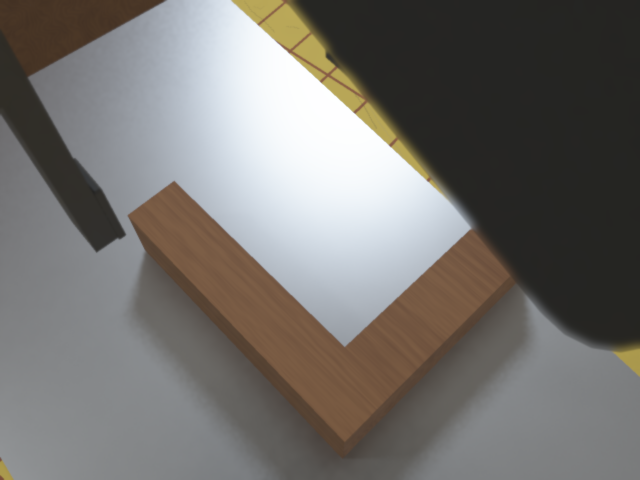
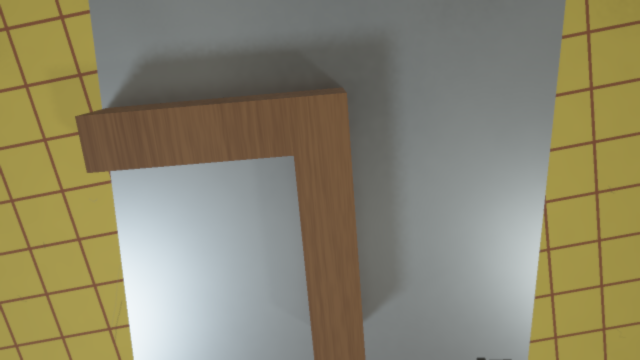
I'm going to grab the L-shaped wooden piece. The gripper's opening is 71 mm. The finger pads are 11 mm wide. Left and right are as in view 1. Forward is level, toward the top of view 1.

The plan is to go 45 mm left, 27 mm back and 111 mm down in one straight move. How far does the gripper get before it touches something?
About 116 mm
